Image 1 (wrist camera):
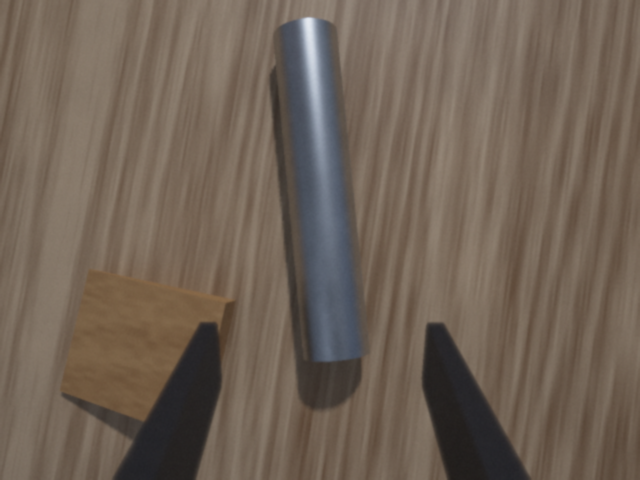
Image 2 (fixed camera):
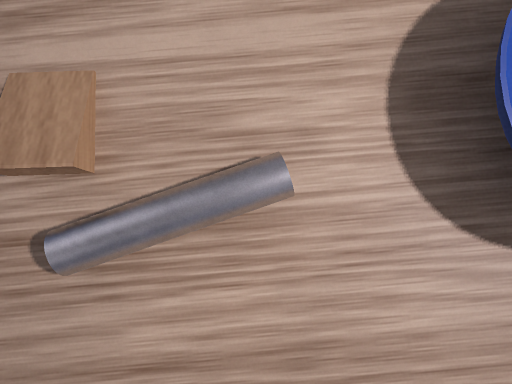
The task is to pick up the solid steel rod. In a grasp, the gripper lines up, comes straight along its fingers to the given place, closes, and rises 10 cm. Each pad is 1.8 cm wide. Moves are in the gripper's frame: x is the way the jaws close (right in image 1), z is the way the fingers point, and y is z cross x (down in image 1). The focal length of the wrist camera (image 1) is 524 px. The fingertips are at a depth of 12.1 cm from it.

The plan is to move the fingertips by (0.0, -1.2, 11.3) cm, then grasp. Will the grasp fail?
No.
